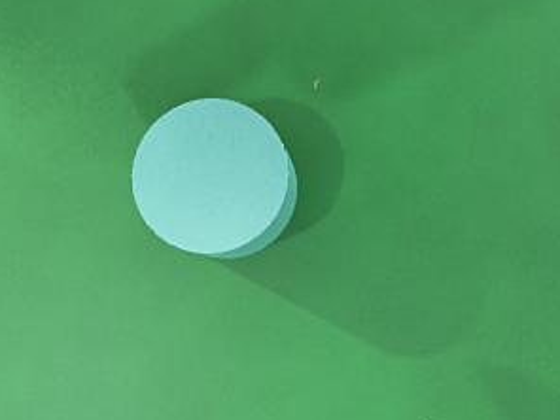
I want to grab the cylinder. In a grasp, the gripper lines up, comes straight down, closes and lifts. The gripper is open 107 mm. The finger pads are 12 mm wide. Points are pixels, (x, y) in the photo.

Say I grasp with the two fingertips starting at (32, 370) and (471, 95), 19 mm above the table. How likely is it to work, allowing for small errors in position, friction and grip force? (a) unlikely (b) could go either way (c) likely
b
